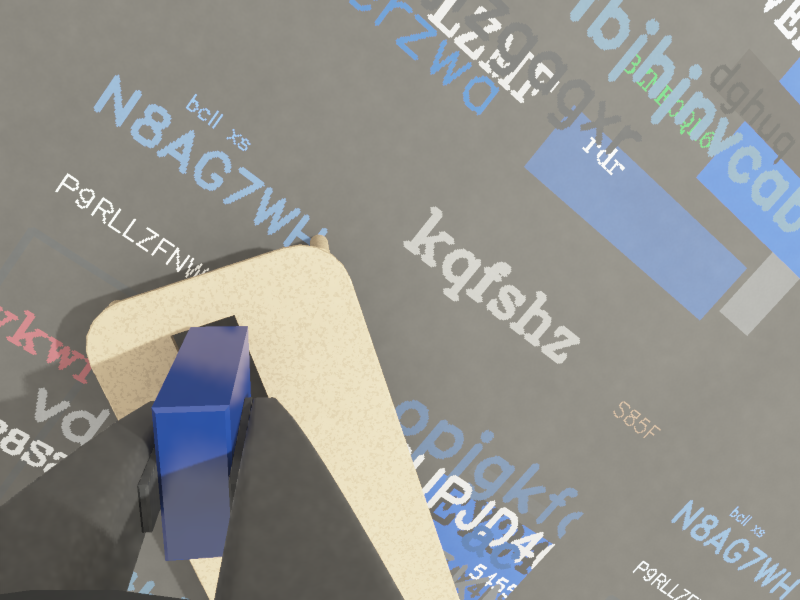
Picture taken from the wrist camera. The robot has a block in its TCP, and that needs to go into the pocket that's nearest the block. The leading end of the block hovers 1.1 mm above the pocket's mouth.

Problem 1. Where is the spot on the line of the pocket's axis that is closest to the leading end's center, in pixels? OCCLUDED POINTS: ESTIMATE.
(229, 389)

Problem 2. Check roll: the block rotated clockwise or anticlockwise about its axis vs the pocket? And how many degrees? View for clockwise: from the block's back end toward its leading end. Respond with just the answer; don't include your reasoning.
19 deg clockwise

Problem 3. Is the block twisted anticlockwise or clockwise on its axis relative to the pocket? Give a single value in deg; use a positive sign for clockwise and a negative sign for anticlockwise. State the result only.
19

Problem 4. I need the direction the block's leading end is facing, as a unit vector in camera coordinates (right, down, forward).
[-0.14, -0.30, 0.94]

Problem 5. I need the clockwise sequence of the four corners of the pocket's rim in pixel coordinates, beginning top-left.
(170, 335), (234, 314), (284, 435), (224, 456)

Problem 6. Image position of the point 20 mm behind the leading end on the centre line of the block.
(212, 424)

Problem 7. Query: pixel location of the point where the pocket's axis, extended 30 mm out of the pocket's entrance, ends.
(214, 447)

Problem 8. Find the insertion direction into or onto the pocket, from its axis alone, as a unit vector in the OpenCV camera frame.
[-0.14, -0.30, 0.94]

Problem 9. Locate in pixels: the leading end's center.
(223, 387)

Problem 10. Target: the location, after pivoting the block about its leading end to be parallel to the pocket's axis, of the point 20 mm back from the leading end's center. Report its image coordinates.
(212, 424)

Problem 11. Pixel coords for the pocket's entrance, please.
(229, 387)

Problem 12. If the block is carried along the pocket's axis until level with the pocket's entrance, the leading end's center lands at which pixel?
(223, 385)

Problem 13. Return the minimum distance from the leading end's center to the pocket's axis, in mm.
1.7
